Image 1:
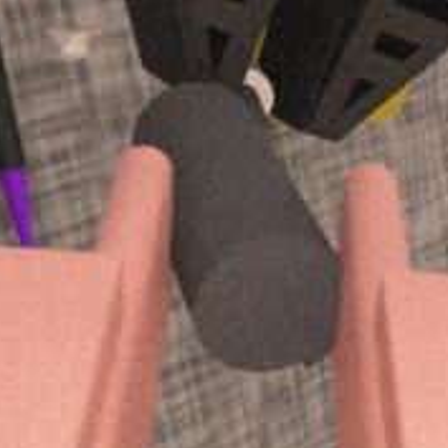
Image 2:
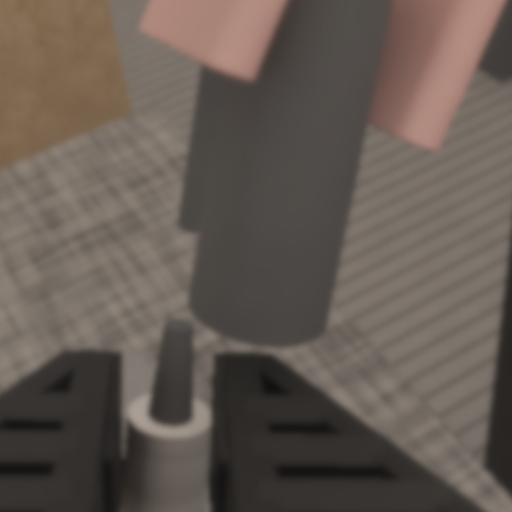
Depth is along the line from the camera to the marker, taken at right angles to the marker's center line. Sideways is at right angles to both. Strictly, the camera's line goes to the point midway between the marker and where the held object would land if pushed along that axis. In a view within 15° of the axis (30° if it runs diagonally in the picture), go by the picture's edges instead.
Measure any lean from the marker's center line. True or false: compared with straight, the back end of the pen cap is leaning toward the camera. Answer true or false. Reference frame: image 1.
true
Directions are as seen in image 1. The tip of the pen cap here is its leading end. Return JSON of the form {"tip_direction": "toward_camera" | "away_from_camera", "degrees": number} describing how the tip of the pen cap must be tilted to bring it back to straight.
{"tip_direction": "toward_camera", "degrees": 3.2}
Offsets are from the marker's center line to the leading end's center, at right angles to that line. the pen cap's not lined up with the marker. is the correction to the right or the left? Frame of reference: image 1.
to the right
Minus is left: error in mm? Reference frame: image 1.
-7 mm
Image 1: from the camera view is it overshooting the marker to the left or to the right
to the left
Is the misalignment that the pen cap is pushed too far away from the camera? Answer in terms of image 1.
No
